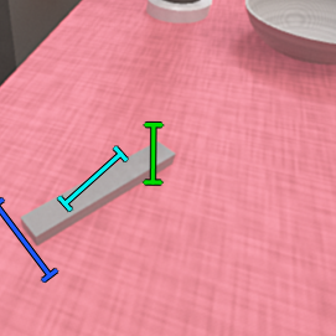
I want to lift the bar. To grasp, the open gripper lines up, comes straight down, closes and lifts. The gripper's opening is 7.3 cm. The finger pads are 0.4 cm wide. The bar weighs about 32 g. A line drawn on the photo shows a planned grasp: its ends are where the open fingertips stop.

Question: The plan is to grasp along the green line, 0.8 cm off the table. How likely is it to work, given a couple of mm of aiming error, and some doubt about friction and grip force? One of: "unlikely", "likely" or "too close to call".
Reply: unlikely
